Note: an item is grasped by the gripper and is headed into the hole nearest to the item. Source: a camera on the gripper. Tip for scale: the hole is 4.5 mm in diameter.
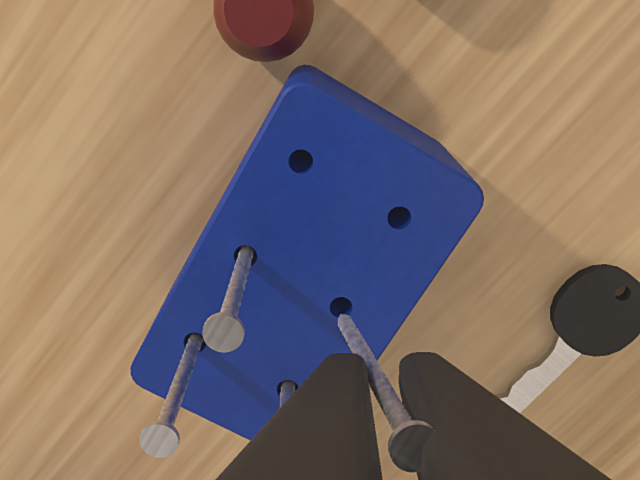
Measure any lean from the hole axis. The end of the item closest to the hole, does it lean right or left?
It leans left.
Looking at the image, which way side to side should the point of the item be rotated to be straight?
Right
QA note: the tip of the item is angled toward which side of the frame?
Left
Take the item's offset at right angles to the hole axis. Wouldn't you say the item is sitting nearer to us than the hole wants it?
Yes
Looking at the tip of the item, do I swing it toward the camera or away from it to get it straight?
Toward
